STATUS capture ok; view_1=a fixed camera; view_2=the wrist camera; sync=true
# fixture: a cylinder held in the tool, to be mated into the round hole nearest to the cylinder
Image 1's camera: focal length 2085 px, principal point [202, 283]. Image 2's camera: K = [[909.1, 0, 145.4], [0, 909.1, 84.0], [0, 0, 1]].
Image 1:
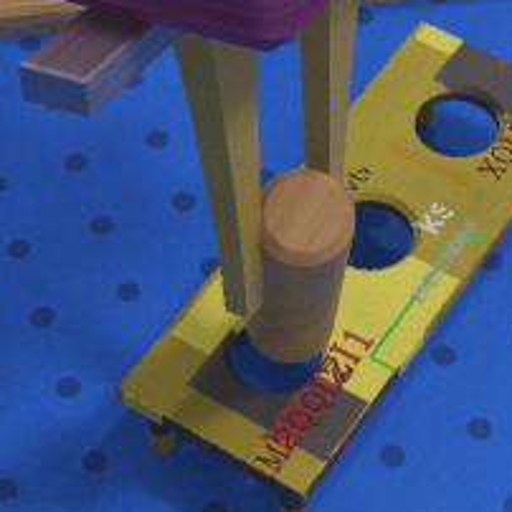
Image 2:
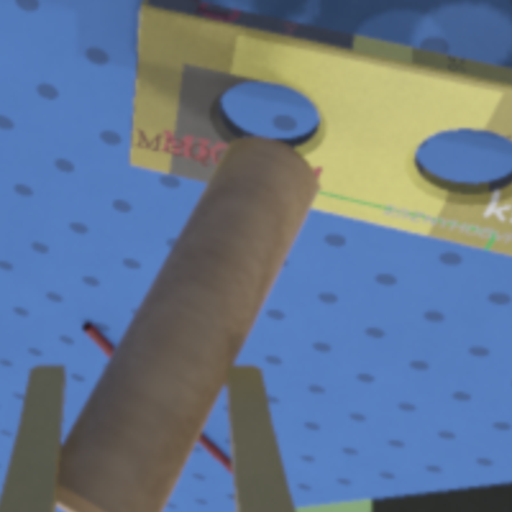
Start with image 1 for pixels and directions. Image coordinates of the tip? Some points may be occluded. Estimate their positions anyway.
[289, 323]
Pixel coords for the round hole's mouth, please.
[275, 350]
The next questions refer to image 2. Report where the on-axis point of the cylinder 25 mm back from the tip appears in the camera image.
[208, 293]
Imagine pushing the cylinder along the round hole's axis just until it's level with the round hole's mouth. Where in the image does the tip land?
[283, 130]
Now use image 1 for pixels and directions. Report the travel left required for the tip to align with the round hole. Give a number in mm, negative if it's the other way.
2.5
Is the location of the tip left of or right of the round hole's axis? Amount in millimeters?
2.5 mm right
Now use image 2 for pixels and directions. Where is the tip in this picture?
[277, 160]
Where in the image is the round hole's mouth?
[267, 122]
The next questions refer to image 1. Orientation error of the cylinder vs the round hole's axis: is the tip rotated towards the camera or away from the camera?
away
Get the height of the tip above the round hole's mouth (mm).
6.3
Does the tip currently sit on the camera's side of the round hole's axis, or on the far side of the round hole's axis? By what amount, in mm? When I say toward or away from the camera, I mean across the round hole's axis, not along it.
1.8 mm to the far side
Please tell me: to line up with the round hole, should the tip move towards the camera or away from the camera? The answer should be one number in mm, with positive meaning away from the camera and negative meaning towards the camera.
-1.8
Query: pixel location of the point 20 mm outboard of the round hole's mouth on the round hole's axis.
[275, 287]
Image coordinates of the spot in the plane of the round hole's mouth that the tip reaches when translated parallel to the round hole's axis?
[289, 342]
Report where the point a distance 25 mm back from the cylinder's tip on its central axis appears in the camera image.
[295, 281]
